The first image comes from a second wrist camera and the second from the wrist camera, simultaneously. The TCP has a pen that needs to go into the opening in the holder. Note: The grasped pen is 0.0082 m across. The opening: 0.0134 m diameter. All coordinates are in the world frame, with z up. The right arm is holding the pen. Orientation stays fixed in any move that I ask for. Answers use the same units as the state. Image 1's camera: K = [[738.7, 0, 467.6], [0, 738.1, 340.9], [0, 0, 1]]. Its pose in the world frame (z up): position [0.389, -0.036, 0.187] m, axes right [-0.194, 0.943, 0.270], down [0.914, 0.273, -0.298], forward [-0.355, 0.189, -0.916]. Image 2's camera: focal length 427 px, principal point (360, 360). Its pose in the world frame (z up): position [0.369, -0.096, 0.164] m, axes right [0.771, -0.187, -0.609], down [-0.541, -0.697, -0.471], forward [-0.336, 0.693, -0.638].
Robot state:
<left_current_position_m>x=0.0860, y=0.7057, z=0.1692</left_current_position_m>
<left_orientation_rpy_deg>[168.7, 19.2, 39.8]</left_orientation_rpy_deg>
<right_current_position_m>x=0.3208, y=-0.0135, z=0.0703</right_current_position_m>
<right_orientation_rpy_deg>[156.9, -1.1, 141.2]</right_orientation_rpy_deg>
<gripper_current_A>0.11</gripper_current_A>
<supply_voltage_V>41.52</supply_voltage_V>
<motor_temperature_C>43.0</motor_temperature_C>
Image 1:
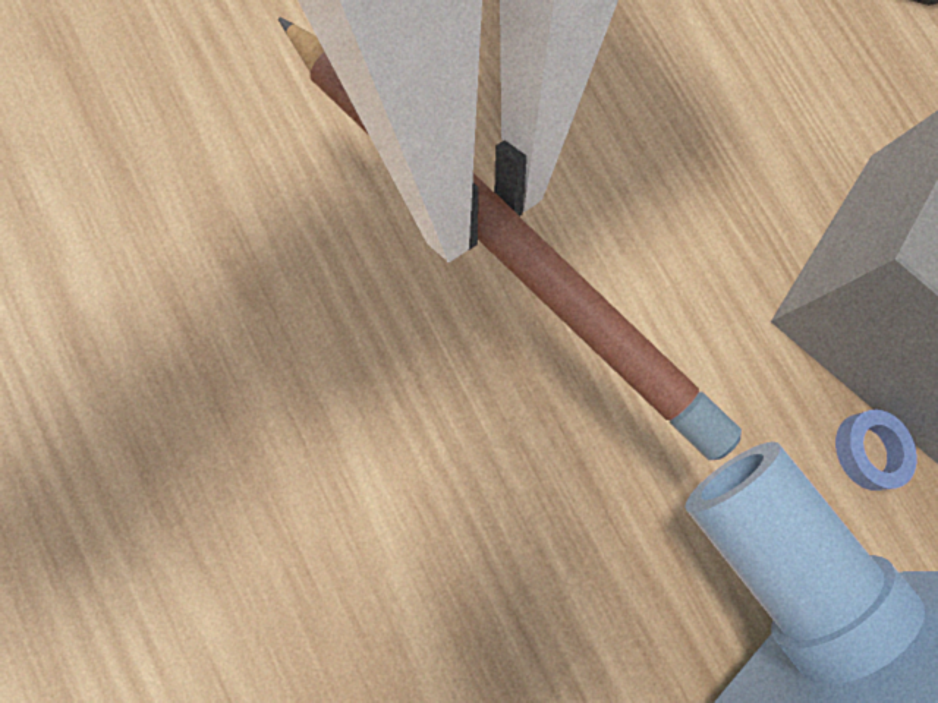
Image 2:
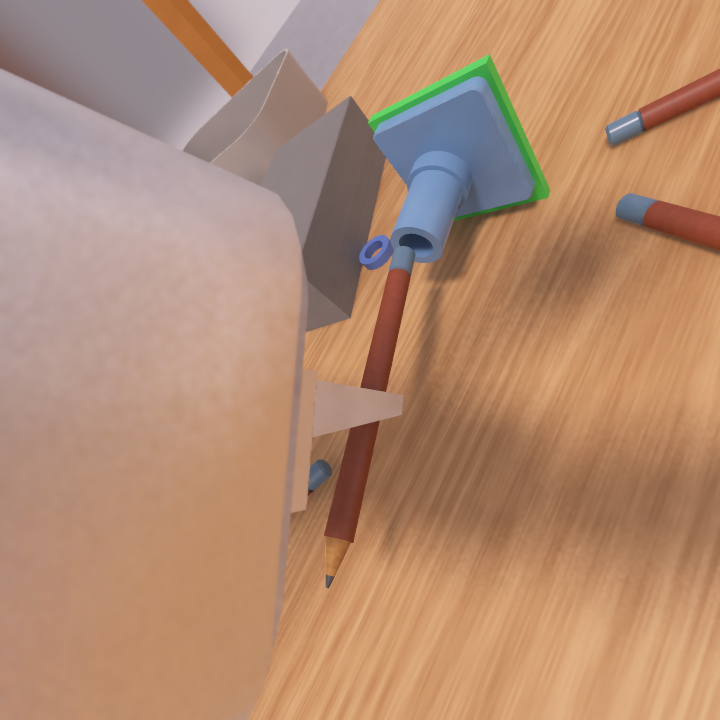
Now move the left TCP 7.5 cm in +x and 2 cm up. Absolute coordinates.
x=0.1610, y=0.7057, z=0.1892
